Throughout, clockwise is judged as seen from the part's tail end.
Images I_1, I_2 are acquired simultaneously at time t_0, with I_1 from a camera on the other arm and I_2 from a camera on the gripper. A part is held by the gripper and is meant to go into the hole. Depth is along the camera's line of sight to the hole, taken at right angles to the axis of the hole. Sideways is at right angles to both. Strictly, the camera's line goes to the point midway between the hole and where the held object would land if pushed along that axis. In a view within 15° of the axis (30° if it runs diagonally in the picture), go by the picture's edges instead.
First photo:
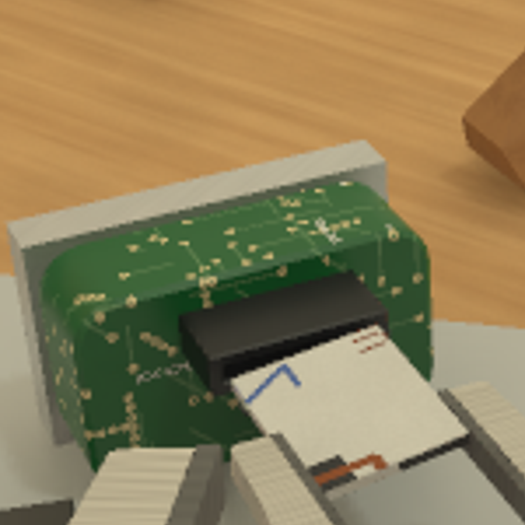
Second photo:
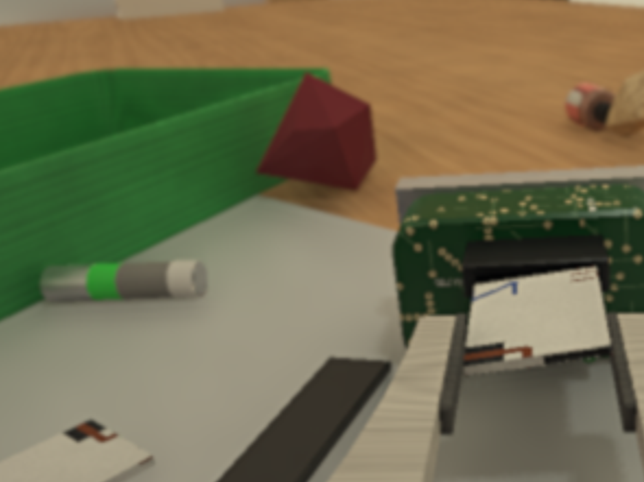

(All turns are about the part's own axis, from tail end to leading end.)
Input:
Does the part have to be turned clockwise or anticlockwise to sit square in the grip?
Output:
clockwise
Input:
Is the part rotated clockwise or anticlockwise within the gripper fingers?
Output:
anticlockwise
